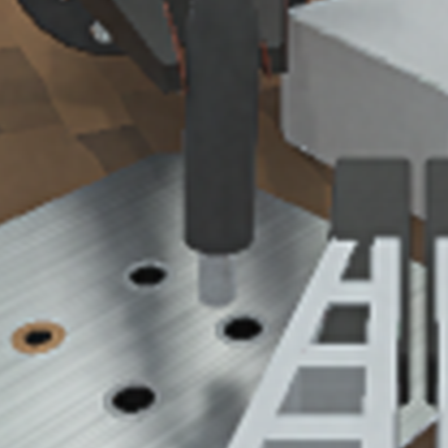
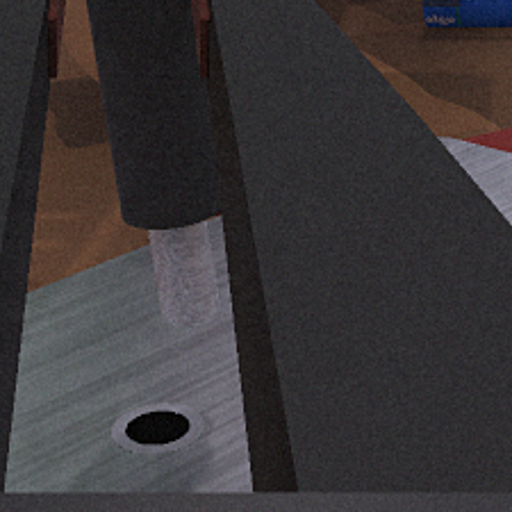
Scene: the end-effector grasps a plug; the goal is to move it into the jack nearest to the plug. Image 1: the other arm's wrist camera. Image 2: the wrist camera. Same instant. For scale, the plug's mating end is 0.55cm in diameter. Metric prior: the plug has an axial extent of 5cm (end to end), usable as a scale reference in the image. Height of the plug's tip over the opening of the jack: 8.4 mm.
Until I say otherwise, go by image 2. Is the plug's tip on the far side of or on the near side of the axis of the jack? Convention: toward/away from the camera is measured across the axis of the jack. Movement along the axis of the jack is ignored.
far side
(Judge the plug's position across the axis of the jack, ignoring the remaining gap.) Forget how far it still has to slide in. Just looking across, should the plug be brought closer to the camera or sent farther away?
closer
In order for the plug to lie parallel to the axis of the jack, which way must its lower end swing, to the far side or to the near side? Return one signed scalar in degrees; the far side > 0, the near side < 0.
0
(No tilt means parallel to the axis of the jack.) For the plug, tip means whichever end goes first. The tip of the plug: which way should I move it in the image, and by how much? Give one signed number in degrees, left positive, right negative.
3°
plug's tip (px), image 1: (216,301)
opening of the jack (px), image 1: (243,329)
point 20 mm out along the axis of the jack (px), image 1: (239,218)
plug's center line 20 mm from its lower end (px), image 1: (219,182)
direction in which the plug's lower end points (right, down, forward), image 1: [-0.09, 0.89, 0.45]
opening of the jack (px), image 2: (157,428)
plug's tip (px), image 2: (192,318)
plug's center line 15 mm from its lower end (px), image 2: (167,166)
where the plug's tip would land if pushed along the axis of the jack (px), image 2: (201,403)
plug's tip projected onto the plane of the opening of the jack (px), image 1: (218,347)
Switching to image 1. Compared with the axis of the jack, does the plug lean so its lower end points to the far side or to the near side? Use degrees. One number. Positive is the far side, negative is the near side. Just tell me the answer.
-1
